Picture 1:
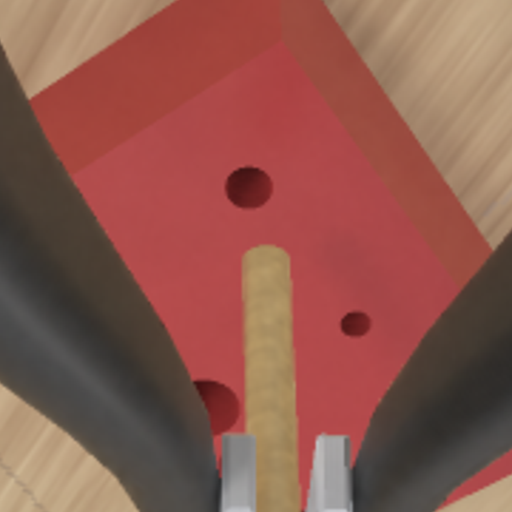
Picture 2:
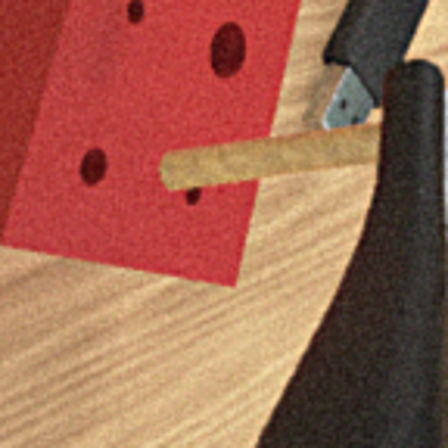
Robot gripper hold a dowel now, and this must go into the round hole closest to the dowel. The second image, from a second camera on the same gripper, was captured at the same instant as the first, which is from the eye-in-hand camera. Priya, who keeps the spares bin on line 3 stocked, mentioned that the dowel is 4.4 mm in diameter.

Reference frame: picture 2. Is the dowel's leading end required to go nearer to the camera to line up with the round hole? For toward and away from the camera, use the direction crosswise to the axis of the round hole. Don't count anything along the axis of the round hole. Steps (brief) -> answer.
Picture 2: leading end at (166, 171), round hole at (93, 167)
Picture 1: leading end at (265, 257), round hole at (248, 188)
Let g be the gap along the axis, d the offset away from picture 2's camera, and s the offset downward in picture 2
s ≈ -0.7 mm
In picture 2 it looks 8.1 mm out along the axis: 0.73 g + 0.68 d = 8.1
In picture 1 it looks 1.4 mm across the axis (right is positive): -0.78 d - 0.62 s = 1.4
Solving: g = 12.2 mm, d = -1.2 mm
Answer: no

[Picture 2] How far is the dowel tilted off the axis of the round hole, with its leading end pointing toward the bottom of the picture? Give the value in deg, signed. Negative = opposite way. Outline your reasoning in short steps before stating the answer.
Leading end at (166, 171)
20 mm back along its center line: (327, 149)
If it were straight, that would be at (308, 190)
The difference has a component of 43.6 px toward the top of the picture
At about 9.27 px/mm, that's 43.6 / 9.27 = 4.7 mm
Its rear end leans asin(4.7 / 20) = 14° that way, so its leading end points toward the bottom of the picture
Answer: 14

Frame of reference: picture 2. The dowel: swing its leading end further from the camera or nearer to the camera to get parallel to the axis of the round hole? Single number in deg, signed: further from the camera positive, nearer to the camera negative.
11

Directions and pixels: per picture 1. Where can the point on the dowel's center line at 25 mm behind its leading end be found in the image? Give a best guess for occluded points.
(273, 491)

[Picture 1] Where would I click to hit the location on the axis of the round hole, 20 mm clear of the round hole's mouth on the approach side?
(251, 310)

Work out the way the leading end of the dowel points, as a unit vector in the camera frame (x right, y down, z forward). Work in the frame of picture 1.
[-0.04, -0.90, 0.44]

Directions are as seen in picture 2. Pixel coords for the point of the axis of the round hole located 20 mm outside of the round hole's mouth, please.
(226, 185)

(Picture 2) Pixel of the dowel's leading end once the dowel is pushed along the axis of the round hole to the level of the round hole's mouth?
(87, 160)

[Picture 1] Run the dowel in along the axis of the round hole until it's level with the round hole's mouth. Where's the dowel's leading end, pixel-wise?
(263, 185)
